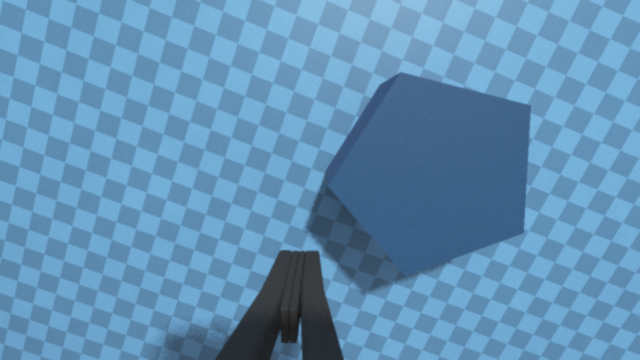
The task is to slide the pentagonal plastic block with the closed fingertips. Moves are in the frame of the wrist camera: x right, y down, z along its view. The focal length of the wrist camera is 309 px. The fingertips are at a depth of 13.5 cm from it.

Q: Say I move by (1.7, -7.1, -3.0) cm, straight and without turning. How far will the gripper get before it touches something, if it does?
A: About 3.1 cm

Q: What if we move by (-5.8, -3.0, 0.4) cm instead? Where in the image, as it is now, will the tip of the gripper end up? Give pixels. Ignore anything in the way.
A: (170, 194)

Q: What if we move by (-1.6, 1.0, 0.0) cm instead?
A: (262, 287)

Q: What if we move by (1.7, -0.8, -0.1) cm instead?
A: (337, 245)

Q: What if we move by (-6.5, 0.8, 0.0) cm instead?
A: (151, 280)
